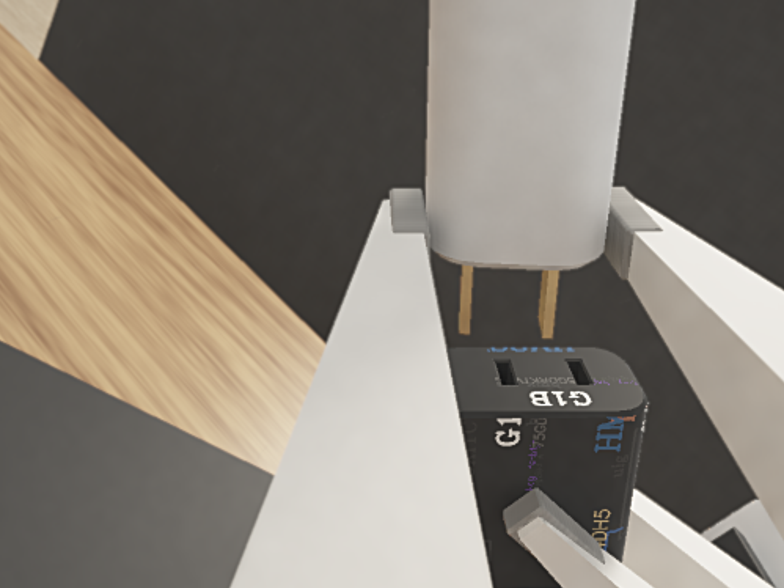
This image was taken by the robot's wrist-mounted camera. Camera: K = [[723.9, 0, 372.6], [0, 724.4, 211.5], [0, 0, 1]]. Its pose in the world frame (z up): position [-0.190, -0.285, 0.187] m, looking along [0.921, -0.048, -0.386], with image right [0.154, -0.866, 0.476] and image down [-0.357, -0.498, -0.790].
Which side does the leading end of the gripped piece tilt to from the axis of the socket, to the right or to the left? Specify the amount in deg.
0°

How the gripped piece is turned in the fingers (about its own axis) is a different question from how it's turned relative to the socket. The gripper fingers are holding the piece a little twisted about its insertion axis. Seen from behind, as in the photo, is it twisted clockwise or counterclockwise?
Clockwise

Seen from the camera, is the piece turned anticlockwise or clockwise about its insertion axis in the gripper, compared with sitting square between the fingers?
Clockwise

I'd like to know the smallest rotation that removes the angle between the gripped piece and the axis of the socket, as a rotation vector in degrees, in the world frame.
[0, 1, -1]

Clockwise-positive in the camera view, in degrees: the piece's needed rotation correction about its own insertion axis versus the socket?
-7°

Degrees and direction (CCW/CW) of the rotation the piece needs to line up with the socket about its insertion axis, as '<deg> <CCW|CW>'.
7 CCW

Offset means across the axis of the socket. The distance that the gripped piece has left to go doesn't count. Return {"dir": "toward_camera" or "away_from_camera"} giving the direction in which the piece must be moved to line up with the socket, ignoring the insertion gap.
{"dir": "away_from_camera"}

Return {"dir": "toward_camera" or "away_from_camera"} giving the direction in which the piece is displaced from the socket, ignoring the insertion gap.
{"dir": "toward_camera"}

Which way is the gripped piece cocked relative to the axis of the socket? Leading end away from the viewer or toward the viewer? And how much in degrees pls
1° away

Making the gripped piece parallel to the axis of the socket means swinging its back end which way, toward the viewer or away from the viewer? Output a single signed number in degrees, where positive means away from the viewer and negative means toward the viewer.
1

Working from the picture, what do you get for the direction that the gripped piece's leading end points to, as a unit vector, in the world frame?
[0.02, -0.49, -0.87]

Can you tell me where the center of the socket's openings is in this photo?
(542, 371)

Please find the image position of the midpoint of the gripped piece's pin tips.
(504, 327)

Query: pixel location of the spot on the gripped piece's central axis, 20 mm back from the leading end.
(512, 211)

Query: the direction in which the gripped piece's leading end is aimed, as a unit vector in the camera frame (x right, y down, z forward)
[0.01, 0.93, 0.38]

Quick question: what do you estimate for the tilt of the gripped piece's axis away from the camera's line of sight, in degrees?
59

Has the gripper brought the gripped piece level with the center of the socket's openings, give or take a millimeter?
No

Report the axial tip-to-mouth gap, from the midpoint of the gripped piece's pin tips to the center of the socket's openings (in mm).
11.9

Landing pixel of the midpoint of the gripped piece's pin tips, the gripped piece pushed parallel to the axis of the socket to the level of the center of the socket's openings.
(499, 390)

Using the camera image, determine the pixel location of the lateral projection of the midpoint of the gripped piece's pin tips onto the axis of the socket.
(547, 310)
